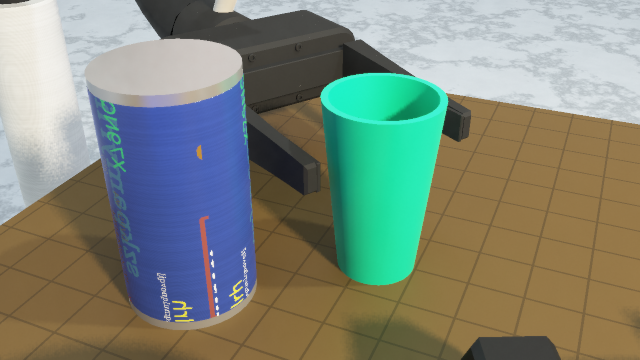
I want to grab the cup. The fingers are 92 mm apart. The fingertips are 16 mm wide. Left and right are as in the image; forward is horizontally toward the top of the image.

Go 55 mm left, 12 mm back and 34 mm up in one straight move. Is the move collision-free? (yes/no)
no
